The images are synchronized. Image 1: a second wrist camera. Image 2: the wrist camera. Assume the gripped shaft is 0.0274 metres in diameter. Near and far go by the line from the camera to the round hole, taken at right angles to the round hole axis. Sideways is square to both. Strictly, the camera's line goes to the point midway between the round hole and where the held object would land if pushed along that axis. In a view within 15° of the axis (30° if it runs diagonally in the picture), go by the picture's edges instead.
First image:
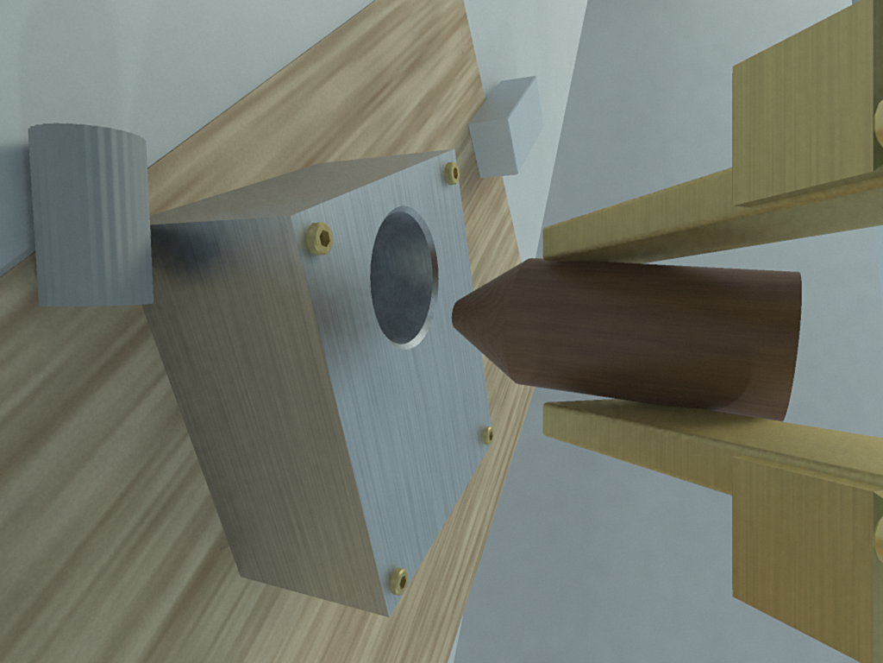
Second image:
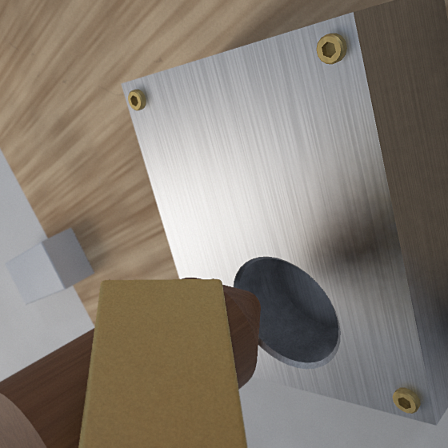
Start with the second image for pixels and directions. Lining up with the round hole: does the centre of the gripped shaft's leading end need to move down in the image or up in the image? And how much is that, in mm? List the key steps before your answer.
Tip at [249, 303], round hole at [282, 313]
Gap along the axis ≈ 11.2 mm
Pushed straight in, it lands at [275, 283]
Its miss has a component of 28.2 px up in the image
Scale that way ≈ 3.96 px/mm
Offset = 28.2 / 3.96 = 7.1 mm
Answer: Down, 7.1 mm

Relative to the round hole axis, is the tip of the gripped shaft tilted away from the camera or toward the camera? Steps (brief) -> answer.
If it were straight, the gripped shaft would be seen about 49° from end-on
It's seen about 46° from end-on
Its back end leans 49 - 46 = 3° toward the camera, so its tip points away from the camera
Answer: Away

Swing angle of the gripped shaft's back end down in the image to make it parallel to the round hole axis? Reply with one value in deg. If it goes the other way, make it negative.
2
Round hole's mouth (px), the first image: [408, 278]
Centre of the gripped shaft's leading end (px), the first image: [457, 314]
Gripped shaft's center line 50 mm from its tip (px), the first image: [694, 338]
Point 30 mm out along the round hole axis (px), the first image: [534, 277]
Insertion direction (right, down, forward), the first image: [-0.90, -0.03, 0.42]
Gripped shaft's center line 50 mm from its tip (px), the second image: [93, 413]
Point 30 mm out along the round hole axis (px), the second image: [209, 375]
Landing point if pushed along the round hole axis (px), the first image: [414, 313]

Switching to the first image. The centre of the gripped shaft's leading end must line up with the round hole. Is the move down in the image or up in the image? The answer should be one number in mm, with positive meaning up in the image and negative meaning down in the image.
8.2

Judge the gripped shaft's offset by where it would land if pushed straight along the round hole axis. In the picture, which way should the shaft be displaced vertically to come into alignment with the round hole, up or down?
Up
